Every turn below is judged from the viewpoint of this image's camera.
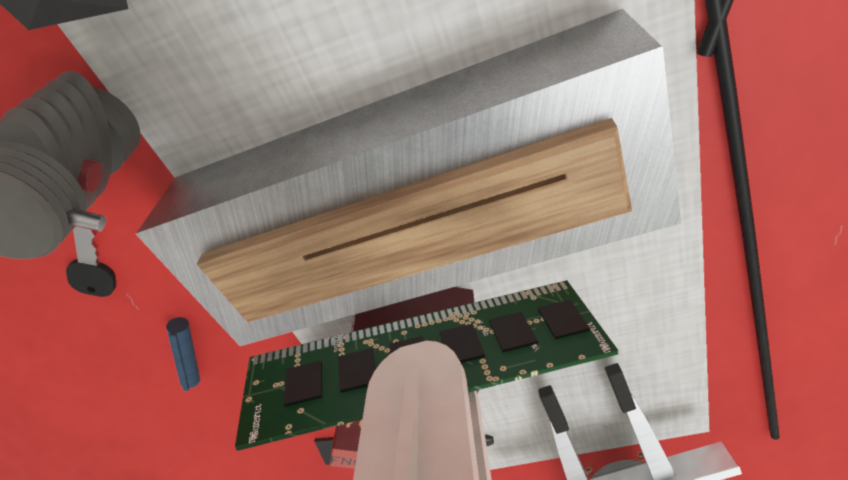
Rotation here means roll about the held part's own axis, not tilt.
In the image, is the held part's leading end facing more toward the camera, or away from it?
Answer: Away
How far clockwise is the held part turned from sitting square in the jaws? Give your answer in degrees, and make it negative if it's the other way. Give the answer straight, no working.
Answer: +13
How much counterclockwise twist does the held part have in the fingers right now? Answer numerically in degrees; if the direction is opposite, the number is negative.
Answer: -13
